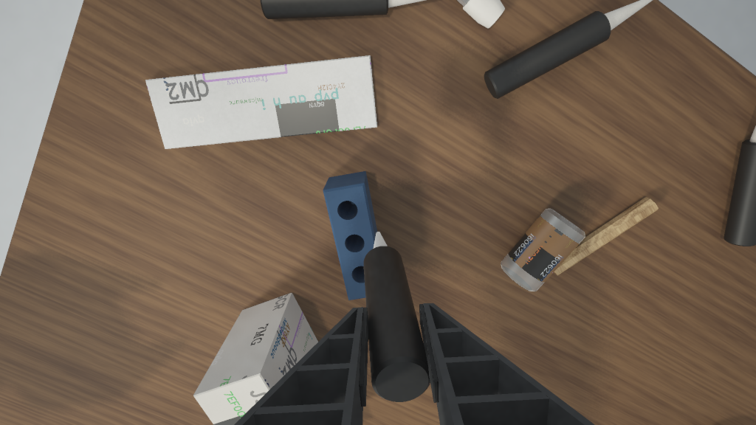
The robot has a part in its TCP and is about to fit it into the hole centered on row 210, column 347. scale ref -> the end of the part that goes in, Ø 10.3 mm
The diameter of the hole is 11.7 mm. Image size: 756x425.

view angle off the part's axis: 26°
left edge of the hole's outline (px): [337, 209]
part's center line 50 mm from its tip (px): [387, 290]

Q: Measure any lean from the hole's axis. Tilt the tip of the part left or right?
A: Right

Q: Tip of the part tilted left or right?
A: Left
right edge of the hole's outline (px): [357, 211]
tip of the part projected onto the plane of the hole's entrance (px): [378, 212]
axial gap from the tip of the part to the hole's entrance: 31 mm

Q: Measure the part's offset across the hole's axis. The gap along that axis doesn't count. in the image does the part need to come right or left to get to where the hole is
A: left

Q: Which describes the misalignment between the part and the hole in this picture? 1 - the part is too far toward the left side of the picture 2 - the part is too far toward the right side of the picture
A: 2
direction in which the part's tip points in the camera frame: [-0.07, -0.39, 0.92]

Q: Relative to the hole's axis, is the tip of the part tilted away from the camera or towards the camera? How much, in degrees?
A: towards, 3°

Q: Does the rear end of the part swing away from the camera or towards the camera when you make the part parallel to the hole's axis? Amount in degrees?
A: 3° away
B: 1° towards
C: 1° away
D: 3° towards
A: D
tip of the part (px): [378, 233]
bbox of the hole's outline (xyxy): [337, 200, 357, 219]
